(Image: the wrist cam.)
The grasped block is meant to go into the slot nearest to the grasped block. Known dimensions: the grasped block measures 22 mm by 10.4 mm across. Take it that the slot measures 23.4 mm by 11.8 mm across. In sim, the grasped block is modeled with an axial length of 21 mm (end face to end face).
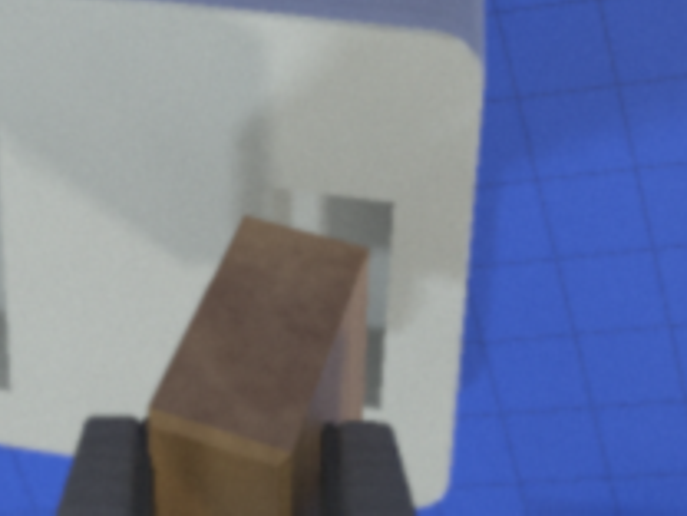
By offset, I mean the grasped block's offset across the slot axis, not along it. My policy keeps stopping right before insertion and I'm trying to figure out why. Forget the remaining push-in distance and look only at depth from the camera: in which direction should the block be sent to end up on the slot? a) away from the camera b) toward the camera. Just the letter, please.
a
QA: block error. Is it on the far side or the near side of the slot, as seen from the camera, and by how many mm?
Near side, 6.0 mm
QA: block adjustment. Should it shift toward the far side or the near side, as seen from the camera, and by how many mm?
Far side, 6.0 mm
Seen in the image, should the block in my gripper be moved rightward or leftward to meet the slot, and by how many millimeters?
Rightward, 0.9 mm
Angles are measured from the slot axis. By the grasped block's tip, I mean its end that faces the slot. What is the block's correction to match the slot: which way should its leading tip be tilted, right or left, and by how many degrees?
Left, 10 degrees
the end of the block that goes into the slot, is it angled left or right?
right
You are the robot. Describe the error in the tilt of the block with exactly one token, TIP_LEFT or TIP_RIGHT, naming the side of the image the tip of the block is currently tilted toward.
TIP_RIGHT
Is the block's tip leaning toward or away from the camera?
It's leaning toward the camera.
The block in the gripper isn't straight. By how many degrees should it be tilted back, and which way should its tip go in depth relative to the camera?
5°, tip away from the camera
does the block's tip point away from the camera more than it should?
no
